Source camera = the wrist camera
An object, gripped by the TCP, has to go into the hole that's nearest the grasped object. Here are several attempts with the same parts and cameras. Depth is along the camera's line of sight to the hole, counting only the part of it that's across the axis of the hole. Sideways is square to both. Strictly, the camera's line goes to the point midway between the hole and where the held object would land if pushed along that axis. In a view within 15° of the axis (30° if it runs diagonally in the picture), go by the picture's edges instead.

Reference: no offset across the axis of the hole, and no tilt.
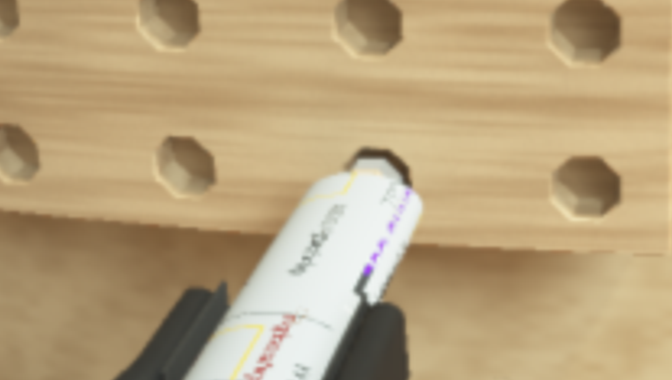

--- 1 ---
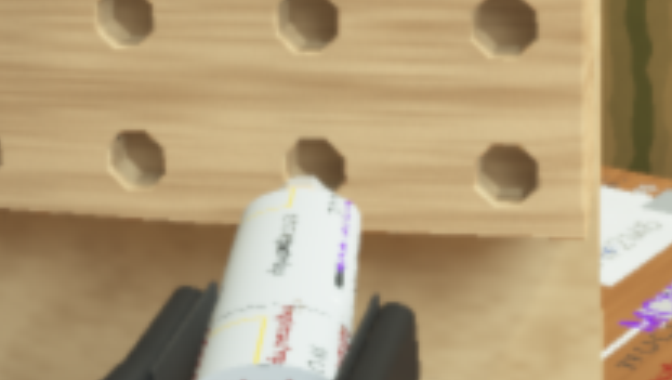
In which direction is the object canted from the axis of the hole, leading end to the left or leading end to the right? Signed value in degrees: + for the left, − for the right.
11
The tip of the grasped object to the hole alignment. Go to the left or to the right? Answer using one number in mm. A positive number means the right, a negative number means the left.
-2.3
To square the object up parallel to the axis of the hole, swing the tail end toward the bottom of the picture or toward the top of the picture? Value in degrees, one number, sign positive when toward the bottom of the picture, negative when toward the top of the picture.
0
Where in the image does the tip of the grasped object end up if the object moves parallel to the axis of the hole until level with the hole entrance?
(328, 169)
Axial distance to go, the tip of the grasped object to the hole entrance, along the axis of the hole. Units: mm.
15.6 mm

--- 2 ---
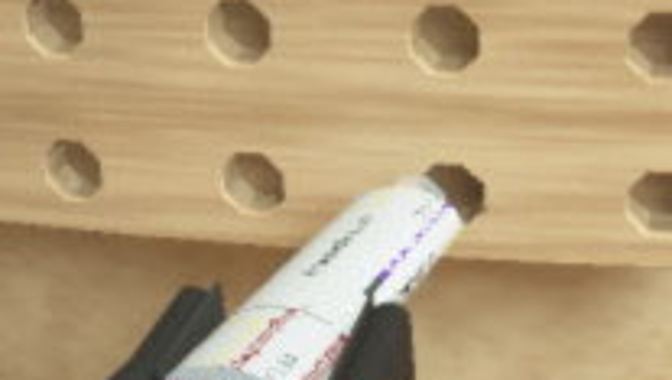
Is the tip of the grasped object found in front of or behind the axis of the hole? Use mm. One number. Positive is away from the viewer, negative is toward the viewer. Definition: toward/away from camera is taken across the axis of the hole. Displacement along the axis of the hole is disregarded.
2.2
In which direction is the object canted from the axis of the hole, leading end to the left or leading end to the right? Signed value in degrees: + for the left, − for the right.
-9
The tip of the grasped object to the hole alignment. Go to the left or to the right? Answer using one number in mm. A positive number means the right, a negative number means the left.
3.7
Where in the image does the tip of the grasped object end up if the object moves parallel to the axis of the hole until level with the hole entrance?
(422, 196)
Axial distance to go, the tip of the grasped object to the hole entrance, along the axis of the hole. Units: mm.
2.1 mm
